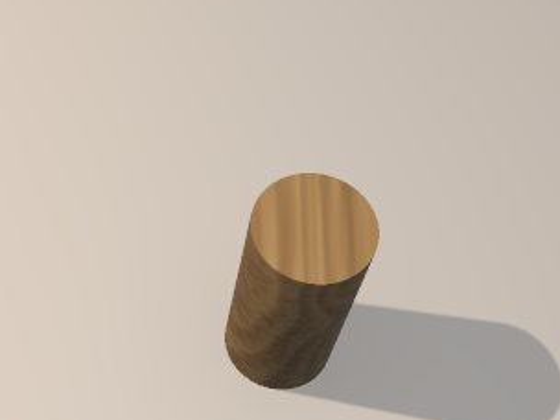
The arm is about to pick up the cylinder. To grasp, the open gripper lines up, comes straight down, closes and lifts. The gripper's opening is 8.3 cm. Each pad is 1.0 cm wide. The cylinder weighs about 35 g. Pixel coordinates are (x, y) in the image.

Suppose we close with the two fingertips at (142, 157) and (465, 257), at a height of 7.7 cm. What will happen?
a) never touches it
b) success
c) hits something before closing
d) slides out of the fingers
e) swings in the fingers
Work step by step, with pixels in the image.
Way in: clear.
Between the pads: nothing. They close 0.8 cm short of it.
Answer: a
